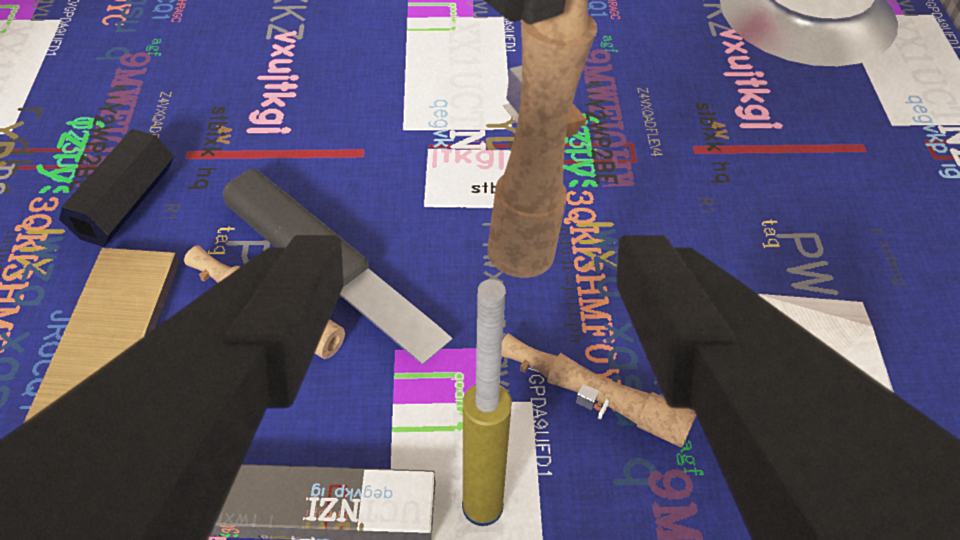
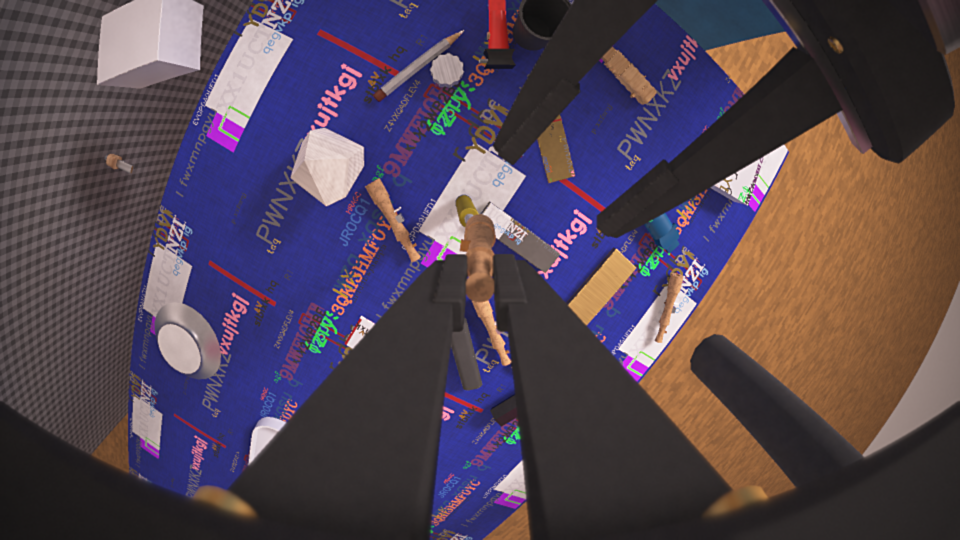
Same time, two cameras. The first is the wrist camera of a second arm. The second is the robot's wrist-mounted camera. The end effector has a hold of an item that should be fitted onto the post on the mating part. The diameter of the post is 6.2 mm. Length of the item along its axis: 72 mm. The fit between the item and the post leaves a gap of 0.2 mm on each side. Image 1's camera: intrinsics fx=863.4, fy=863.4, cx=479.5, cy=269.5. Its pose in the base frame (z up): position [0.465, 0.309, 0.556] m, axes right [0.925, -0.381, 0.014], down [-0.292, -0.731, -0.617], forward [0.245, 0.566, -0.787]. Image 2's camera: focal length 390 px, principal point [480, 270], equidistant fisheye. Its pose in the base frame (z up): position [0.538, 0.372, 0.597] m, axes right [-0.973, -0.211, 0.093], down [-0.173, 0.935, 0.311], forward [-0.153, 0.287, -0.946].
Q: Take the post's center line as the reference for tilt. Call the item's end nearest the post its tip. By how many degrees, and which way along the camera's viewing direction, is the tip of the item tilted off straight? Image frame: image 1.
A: 4° toward the camera
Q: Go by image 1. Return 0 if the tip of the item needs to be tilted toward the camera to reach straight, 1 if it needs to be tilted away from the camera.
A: 1
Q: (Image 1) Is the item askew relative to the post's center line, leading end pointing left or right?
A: Left
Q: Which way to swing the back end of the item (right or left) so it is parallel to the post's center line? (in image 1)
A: Left
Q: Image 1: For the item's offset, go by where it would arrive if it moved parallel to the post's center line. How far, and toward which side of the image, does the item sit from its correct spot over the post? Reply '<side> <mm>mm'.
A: right 5.6mm
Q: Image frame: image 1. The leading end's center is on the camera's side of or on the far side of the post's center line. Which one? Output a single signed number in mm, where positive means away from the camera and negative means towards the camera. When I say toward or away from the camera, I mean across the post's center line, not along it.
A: -7.1
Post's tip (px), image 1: [491, 290]
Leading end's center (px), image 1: [520, 253]
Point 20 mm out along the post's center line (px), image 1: [494, 231]
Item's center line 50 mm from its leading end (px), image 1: [557, 32]
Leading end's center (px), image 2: [479, 228]
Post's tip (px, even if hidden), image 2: [475, 236]
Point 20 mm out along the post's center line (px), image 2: [479, 246]
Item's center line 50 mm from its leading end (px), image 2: [479, 262]
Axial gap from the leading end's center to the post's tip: 22.2 mm
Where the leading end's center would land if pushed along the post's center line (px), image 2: [475, 219]
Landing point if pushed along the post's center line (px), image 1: [515, 317]
